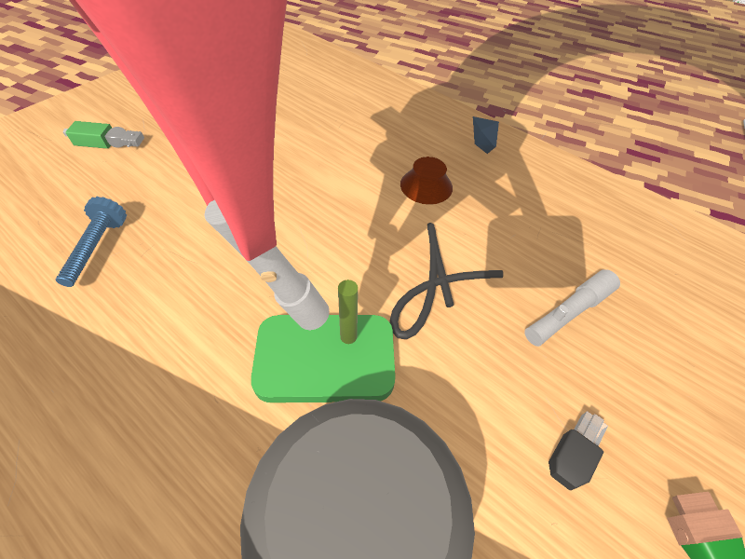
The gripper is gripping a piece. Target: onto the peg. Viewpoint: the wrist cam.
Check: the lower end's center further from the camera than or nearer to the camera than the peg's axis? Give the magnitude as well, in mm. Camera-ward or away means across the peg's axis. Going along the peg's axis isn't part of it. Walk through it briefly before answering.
Lower end at (313,314), peg at (347,287)
Gap along the axis ≈ 4.2 mm
Pushed straight on, it lands at (313,319)
Its miss has a component of 28.3 px nearer to the camera
Scale that way ≈ 1.81 px/mm
Offset = 28.3 / 1.81 = 15.6 mm
Answer: 15.6 mm nearer
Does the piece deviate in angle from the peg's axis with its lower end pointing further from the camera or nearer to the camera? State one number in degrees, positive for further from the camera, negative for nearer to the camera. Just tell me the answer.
+3
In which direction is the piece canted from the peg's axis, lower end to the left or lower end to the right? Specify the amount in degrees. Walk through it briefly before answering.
Lower end at (313,314)
30 mm back along its center line: (284,280)
If it were straight, that would be at (307,274)
The difference has a component of 22.8 px to the left
At about 2.61 px/mm, that's 22.8 / 2.61 = 8.7 mm
Its rear end leans asin(8.7 / 30) = 17° that way, so its lower end points to the right
Answer: 17° right
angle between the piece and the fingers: 15°
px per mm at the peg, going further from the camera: 1.7
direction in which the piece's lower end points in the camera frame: [0.25, 0.50, 0.83]
